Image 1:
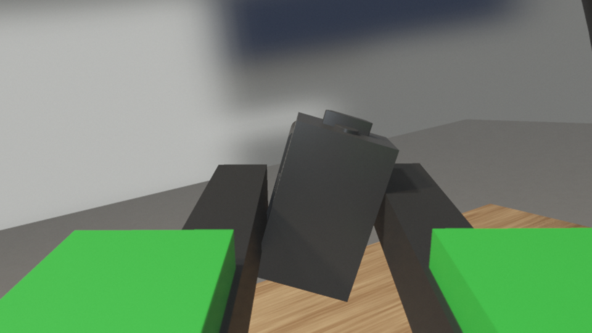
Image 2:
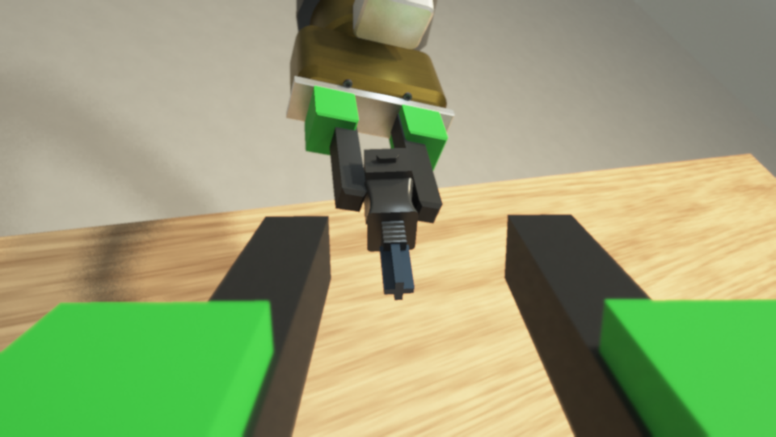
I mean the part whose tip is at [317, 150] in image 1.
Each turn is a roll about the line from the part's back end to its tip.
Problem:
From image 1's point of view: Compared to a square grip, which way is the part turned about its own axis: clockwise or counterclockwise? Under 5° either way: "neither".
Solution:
clockwise
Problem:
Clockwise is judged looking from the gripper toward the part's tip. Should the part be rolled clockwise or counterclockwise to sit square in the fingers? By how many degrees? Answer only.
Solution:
counterclockwise, 16°
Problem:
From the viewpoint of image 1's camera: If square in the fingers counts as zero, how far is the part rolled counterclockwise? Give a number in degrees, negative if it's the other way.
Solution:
-16
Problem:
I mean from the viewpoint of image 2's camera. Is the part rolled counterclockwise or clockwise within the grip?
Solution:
counterclockwise
